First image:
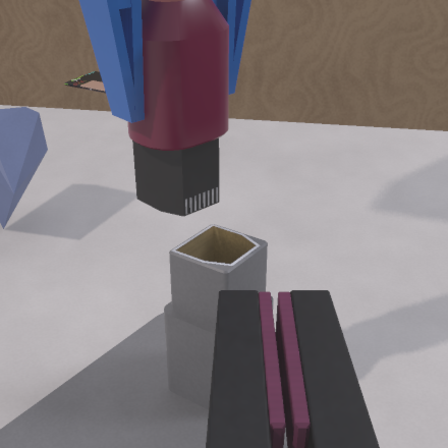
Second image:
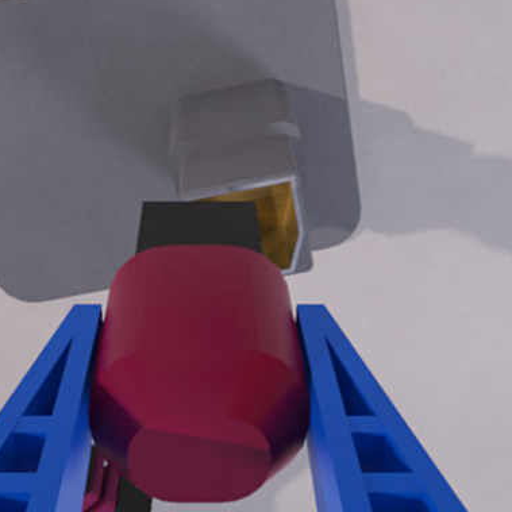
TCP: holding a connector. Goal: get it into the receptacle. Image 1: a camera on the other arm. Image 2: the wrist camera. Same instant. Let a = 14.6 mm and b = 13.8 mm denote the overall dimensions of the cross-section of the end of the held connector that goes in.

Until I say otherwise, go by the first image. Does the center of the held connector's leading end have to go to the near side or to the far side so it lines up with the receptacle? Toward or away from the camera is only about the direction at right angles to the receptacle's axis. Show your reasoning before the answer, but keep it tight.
The first image: leading end at [181, 199], receptacle at [218, 246]
The second image: leading end at [199, 247], receptacle at [247, 234]
Let g be the gap along the axis, d the offset away from the first image's camera, and s the offset to the right in the first image
s ≈ -8.3 mm
In the first image it looks 10.3 mm out along the axis: 0.87 g + 0.49 d + 0.01 s = 10.3
In the second image it looks 1.1 mm out along the axis: 0.44 g - 0.6 d + 0.67 s = 1.1
Solving: g = 12.9 mm, d = -1.7 mm
Answer: Far side
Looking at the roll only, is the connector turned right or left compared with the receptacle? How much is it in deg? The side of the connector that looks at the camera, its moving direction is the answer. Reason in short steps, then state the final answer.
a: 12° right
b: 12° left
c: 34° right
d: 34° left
Across its leading end, its midline runs from [156, 209] to [206, 190]
Matched to the receptacle, that would run from [160, 211] to [201, 188]
So it's rolled about 12° left
Answer: b
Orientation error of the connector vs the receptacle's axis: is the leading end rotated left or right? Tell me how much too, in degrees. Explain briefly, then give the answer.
Leading end at [181, 199]
30 mm back along its center line: [176, 63]
If it were straight, that would be at [176, 63]
The difference has a component of 0.0 px left
At about 5.0 px/mm, that's 0.0 / 5.0 = 0.0 mm
Its tail end leans asin(0.0 / 30) = 0° that way
Answer: 0°
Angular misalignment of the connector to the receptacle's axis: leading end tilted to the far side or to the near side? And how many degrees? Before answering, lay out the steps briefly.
If it were straight, the connector would be seen about 65° from end-on
It's seen about 65° from end-on
Its tail end leans 65 - 65 = 0°
Answer: 0°
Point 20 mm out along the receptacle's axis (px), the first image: [218, 166]
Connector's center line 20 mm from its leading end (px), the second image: [199, 327]
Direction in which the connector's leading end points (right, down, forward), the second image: [0.00, -0.50, 0.86]
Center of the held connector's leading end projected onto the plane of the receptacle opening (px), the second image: [199, 208]
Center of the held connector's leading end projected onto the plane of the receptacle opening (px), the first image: [183, 250]
